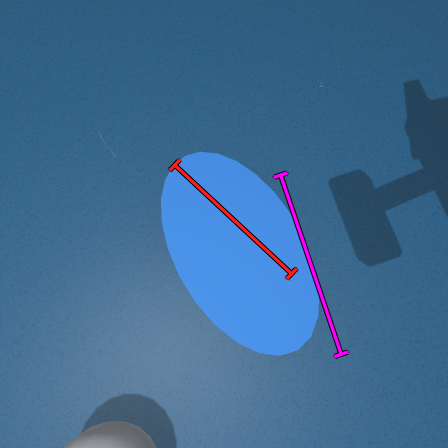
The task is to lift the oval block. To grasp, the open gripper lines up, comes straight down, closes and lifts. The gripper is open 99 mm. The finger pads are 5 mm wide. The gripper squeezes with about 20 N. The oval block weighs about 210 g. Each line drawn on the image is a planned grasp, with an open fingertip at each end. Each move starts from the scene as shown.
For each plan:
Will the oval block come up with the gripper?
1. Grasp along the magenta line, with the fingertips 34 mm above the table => No.
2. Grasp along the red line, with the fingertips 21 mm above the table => No.
